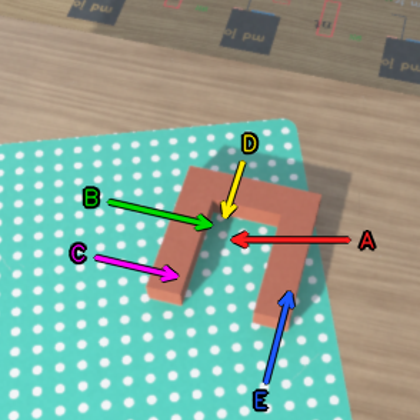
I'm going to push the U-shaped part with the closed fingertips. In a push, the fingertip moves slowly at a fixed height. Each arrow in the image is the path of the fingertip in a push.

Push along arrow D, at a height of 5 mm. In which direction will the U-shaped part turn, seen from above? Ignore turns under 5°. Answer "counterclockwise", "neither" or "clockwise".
counterclockwise
